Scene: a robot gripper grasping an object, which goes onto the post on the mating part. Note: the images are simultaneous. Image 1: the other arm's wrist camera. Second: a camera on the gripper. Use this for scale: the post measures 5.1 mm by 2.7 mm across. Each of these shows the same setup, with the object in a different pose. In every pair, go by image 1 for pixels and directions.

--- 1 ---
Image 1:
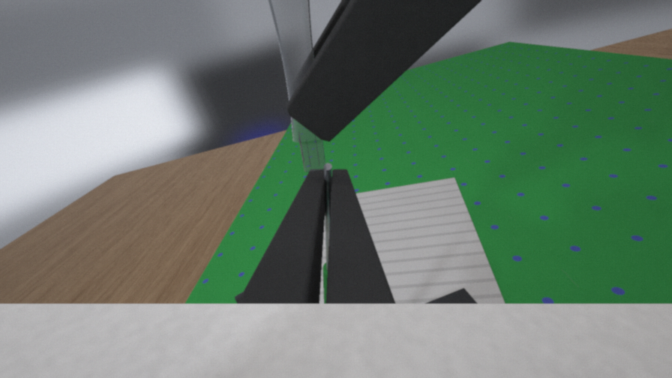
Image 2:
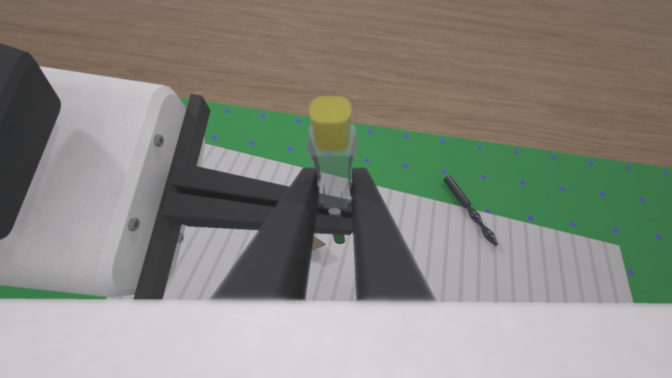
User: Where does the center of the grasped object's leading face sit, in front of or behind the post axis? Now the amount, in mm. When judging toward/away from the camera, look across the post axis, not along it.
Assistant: 0 mm
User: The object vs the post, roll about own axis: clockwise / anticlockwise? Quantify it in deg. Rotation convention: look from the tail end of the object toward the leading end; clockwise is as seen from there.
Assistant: Anticlockwise, 6°
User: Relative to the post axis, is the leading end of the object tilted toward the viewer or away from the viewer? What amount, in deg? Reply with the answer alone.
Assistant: 0°
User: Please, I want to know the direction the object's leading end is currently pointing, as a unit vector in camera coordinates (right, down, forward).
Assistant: [0.10, 0.84, 0.53]

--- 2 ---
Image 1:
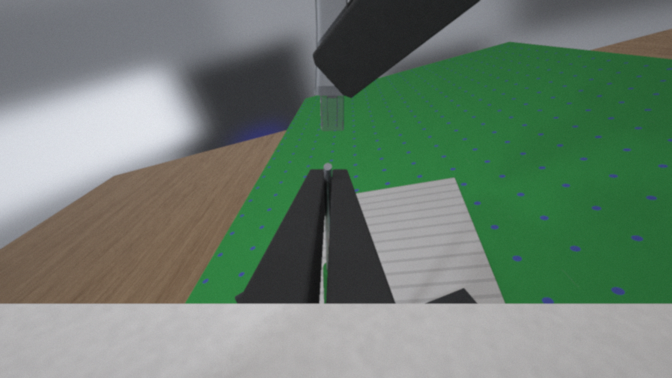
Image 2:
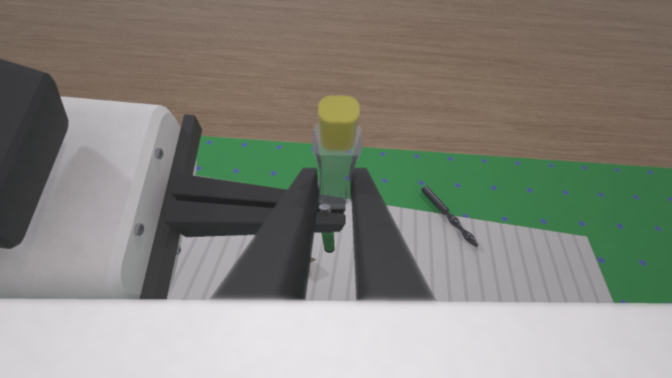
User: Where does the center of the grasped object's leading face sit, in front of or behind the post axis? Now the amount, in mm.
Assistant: Behind, 5 mm
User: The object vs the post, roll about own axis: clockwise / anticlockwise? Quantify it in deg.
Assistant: 0°
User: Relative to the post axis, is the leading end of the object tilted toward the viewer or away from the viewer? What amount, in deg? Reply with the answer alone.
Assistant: Toward, 1°
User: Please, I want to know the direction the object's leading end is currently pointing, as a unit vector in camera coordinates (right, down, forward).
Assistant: [0.00, 0.86, 0.51]

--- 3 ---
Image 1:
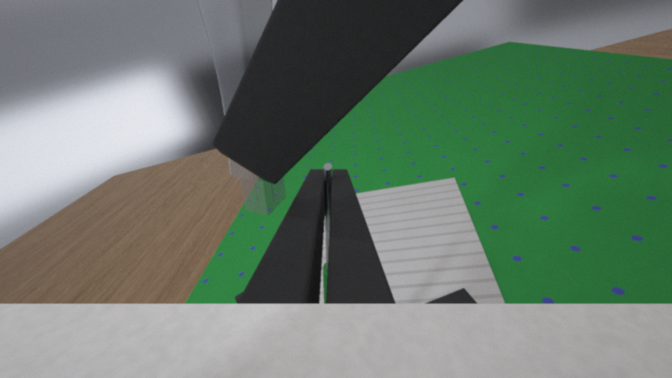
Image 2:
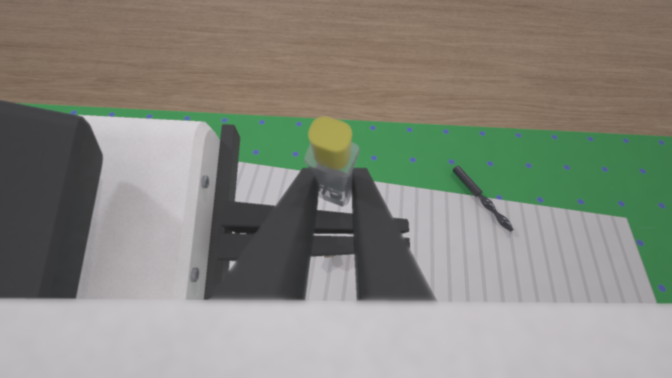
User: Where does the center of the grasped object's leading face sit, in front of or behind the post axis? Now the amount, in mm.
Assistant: In front, 20 mm
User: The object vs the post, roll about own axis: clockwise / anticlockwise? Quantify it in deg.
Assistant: Clockwise, 20°
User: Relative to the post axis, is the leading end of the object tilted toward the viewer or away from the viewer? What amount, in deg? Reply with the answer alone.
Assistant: 0°
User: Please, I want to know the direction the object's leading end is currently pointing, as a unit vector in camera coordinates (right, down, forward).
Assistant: [0.00, 0.85, 0.53]

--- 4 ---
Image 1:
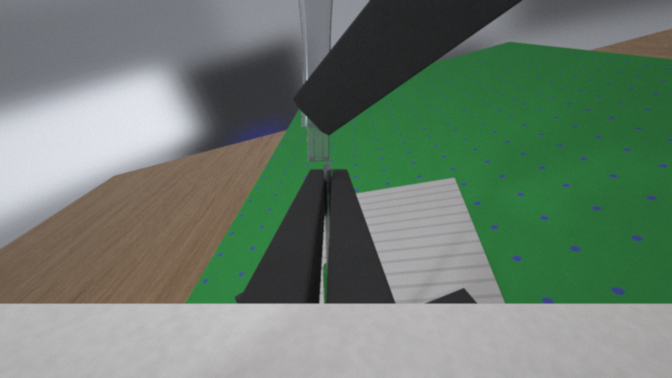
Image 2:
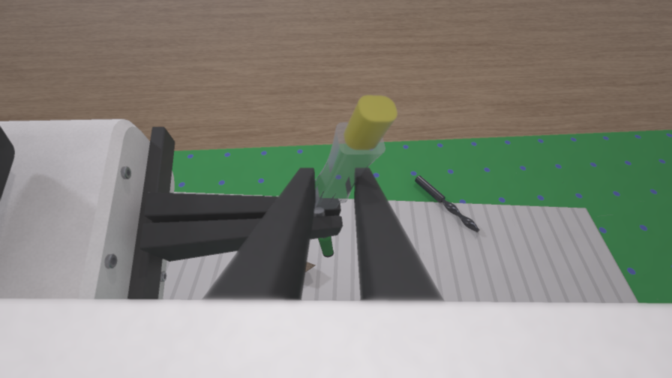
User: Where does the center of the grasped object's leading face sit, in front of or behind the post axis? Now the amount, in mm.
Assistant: Behind, 3 mm
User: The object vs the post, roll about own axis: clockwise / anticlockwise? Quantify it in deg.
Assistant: Anticlockwise, 3°
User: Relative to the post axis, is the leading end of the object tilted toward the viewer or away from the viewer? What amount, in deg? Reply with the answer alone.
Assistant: Toward, 15°
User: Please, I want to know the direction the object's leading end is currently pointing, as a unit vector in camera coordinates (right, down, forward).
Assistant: [0.00, 0.96, 0.29]

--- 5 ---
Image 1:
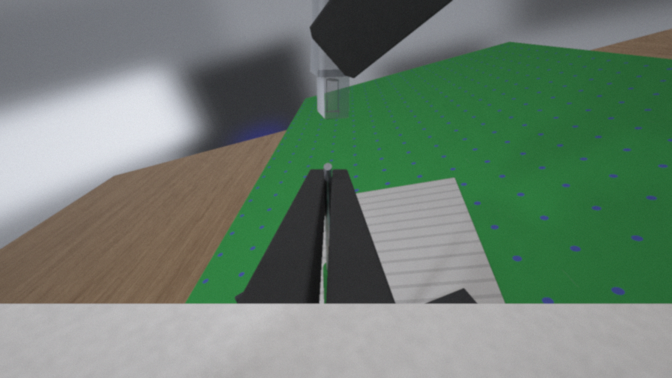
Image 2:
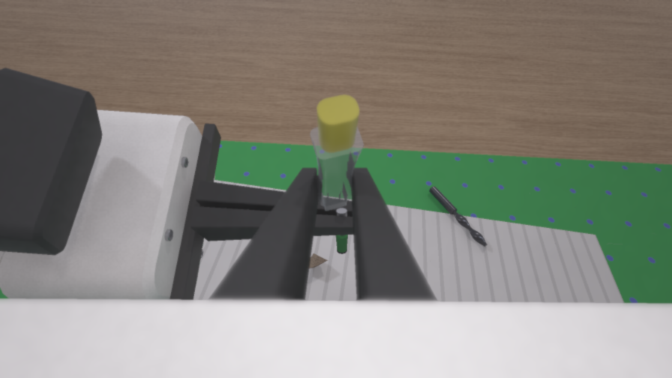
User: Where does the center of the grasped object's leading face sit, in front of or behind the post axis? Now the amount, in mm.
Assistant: In front, 3 mm
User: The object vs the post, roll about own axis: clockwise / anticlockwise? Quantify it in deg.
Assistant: Anticlockwise, 16°
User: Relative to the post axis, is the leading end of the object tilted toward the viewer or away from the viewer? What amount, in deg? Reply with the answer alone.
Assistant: Toward, 2°
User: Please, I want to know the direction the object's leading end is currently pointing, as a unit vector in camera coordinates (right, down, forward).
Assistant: [0.00, 0.87, 0.50]
